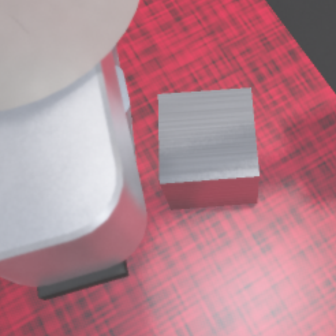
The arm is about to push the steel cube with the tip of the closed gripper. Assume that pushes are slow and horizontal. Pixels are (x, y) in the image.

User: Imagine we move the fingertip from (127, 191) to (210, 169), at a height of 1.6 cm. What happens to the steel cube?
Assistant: It slides, and turns counterclockwise by about 20° (seen from above).
